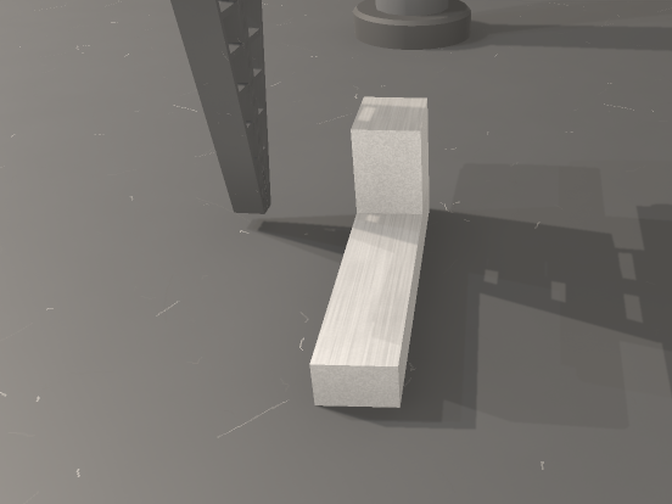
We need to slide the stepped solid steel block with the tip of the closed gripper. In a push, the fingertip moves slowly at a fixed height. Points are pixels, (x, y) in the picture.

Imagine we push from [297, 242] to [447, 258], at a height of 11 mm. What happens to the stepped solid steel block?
It slides, and turns counterclockwise by about 35° (seen from above).
